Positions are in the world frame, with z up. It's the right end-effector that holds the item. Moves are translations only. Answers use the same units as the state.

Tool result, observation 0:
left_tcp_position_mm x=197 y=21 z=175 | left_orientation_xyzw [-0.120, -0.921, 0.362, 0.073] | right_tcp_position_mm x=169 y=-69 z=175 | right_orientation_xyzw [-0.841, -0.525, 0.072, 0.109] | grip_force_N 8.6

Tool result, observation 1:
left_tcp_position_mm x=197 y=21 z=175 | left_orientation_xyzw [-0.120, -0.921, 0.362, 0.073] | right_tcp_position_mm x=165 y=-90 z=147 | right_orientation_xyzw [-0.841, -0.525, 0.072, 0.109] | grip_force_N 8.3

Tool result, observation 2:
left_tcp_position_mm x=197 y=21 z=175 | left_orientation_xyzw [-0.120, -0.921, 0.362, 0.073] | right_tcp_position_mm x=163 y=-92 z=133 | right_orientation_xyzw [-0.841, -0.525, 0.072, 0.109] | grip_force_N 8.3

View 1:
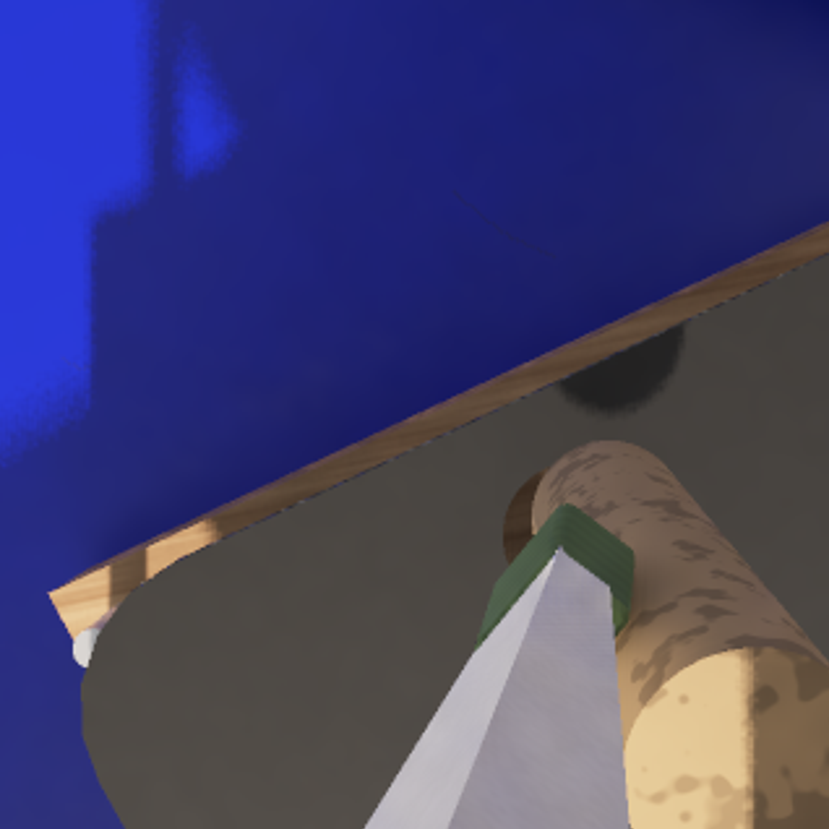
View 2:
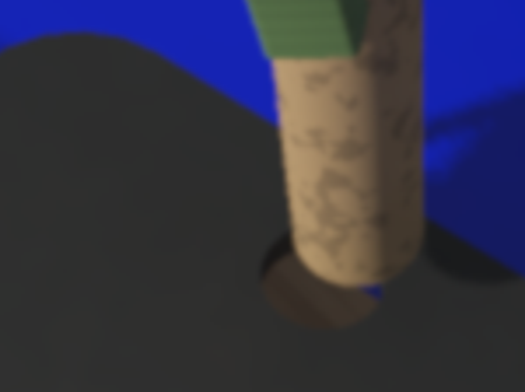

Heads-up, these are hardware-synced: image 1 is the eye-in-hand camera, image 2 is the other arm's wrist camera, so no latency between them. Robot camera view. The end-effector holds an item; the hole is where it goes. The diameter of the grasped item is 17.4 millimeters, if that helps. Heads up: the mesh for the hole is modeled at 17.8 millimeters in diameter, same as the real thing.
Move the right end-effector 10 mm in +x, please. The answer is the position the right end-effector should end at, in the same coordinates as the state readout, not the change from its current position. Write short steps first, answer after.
Now at x=163 y=-92 z=133
Move by x=10 y=0 z=0
x: 163 + 10 = 173
y: -92 + 0 = -92
z: 133 + 0 = 133
Answer: x=173 y=-92 z=133
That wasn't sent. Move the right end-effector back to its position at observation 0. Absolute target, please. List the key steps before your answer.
Now at x=163 y=-92 z=133
Move by x=6 y=23 z=42
x: 163 + 6 = 169
y: -92 + 23 = -69
z: 133 + 42 = 175
Answer: x=169 y=-69 z=175
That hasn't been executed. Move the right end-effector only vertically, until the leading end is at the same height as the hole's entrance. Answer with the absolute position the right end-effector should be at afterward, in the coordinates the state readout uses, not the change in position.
x=163 y=-92 z=121
